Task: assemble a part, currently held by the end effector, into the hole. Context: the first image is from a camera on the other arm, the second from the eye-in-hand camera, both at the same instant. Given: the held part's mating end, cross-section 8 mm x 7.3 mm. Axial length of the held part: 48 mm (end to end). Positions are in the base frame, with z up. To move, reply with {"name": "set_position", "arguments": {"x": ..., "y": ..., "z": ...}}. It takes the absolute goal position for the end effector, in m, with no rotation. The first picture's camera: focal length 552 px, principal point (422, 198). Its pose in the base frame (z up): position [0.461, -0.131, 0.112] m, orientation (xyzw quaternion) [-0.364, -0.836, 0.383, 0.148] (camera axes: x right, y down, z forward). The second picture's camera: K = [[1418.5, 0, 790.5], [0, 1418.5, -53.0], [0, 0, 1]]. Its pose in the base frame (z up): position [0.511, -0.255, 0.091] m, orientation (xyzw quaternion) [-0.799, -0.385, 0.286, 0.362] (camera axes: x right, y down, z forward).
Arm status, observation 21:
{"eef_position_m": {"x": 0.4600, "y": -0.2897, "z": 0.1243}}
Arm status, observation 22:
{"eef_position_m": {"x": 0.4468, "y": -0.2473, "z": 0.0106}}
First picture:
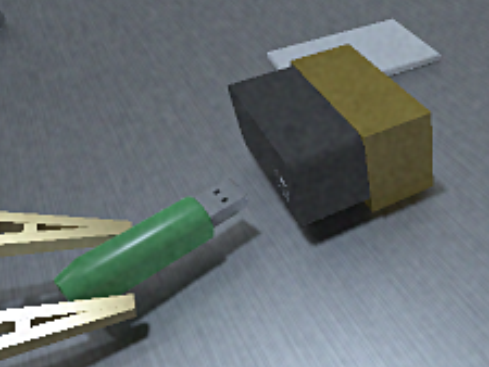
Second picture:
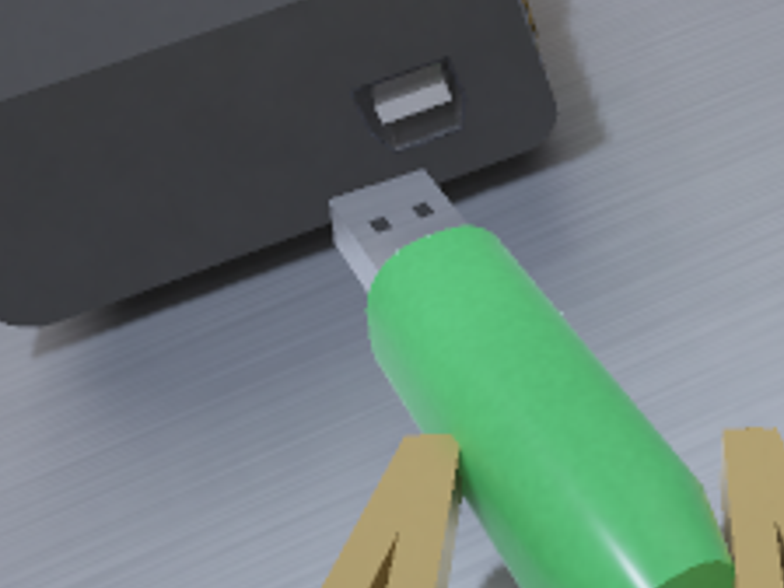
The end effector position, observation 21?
{"x": 0.4600, "y": -0.2897, "z": 0.1243}
